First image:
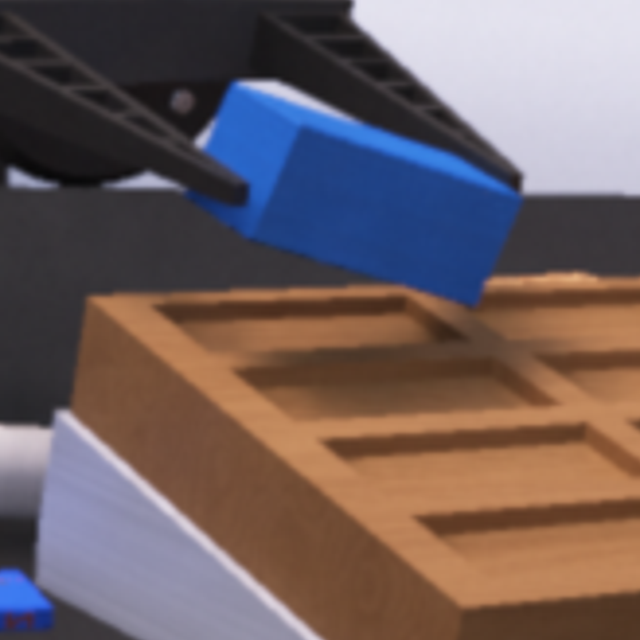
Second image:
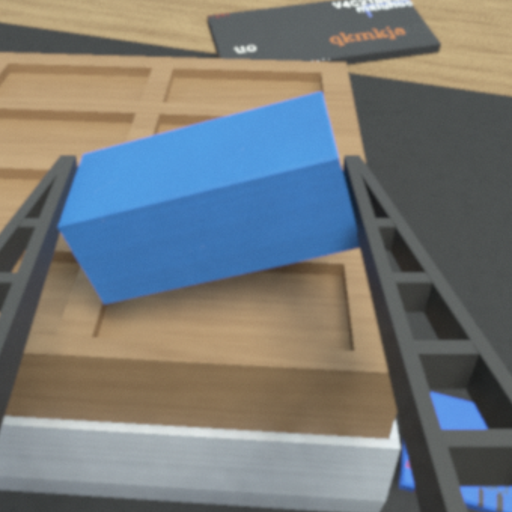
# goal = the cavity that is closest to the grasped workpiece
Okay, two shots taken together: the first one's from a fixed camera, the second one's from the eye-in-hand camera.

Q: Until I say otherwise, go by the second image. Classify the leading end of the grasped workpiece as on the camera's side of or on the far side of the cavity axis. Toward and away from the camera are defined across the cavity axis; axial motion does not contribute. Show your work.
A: The second image: leading end at (229,238), cavity at (226,298)
The first image: leading end at (330,253), cavity at (312,322)
Let g be the gap along the axis, d the offset away from the second image's camera, and s the offset to the right in the second image
s ≈ 0.7 mm
In the second image it looks 12.9 mm out along the axis: 0.68 g + 0.74 d = 12.9
In the first image it looks 13.3 mm out along the axis: 0.95 g - 0.26 d - 0.18 s = 13.3
Solving: g = 15.1 mm, d = 3.6 mm
Answer: Far side

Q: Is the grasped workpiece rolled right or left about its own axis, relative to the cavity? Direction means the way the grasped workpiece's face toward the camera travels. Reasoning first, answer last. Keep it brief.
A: Across its leading end, its midline runs from (116,264) to (349,211)
Matched to the cavity, that would run from (117,259) to (350,216)
So it's rolled about 4° right
Answer: Right

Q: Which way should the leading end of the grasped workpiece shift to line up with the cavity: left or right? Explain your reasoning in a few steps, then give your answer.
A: Leading end at (229,238), cavity at (226,298)
Gap along the axis ≈ 15.2 mm
Pushed straight in, it lands at (229,286)
Its miss has a component of 3.1 px right
Scale that way ≈ 4.29 px/mm
Offset = 3.1 / 4.29 = 0.7 mm
Answer: Left

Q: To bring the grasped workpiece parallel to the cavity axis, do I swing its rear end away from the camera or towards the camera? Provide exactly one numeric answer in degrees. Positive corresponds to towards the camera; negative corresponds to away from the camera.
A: 1

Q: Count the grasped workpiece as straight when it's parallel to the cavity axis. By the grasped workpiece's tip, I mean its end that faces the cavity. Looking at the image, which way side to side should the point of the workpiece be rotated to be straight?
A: Left
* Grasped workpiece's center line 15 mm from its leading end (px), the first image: (362,181)
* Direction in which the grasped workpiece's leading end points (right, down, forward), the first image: [-0.40, 0.91, 0.03]
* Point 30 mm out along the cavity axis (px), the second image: (225,196)
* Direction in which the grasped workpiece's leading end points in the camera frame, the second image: [0.29, 0.79, 0.54]
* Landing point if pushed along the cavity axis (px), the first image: (318,329)

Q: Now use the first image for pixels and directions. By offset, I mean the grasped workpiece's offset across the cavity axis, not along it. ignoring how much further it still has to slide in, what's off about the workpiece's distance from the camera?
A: it's too close

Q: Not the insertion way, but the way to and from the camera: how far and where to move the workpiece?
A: 3.3 mm farther from the camera
